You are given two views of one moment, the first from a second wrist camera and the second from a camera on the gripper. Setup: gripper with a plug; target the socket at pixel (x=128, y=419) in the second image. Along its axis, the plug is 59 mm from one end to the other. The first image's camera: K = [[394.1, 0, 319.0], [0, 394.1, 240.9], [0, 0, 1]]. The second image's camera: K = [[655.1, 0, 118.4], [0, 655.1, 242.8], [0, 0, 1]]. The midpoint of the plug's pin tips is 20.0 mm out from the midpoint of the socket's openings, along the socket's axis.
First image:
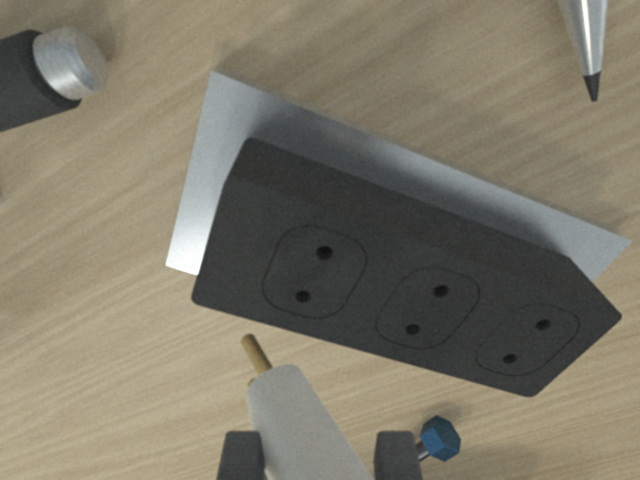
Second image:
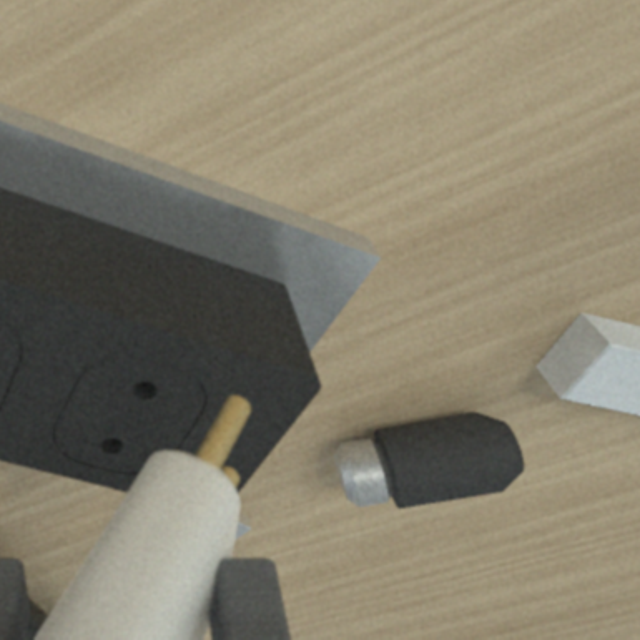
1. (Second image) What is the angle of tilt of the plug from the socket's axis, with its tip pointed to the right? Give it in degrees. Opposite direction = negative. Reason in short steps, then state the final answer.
Tip at (234, 440)
30 mm back along its center line: (158, 583)
If it were straight, that would be at (265, 608)
The difference has a component of 103.2 px to the left
At about 6.92 px/mm, that's 103.2 / 6.92 = 14.9 mm
Its tail end leans asin(14.9 / 30) = 30° that way, so its tip points to the right
So: 30
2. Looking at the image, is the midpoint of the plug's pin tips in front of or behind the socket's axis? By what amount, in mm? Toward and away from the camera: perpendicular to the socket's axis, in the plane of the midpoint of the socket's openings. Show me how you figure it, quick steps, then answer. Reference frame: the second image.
The second image: tip at (234, 440), socket at (128, 419)
The first image: tip at (250, 361), socket at (313, 275)
Let g be the gap along the axis, d the offset away from the second image's camera, and s the offset to the right in the second image
s ≈ 20.6 mm
In the second image it looks 3.9 mm out along the axis: 0.75 g + 0.66 d - 0.06 s = 3.9
In the first image it looks 26.0 mm out along the axis: 0.62 g - 0.78 d + 0.11 s = 26.0
Solving: g = 19.8 mm, d = -14.7 mm
So: in front, 14.7 mm
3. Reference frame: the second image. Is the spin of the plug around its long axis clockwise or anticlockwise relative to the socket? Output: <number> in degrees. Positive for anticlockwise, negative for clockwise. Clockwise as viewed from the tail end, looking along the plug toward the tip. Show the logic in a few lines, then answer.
Across its tip, its midline runs from (223, 435) to (245, 444)
Matched to the socket, that would run from (224, 433) to (244, 447)
So it's rolled about 22° anticlockwise
So: 22
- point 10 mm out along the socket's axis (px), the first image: (312, 296)
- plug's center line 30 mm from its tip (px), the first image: (295, 444)
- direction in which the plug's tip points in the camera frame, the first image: [-0.50, -0.46, 0.74]
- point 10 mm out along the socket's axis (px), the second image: (128, 456)
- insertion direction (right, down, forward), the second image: [0.00, -0.55, 0.84]
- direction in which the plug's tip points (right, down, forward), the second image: [0.50, -0.49, 0.71]
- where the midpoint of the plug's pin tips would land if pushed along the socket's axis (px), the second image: (219, 362)
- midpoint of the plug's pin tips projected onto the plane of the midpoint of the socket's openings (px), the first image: (258, 314)
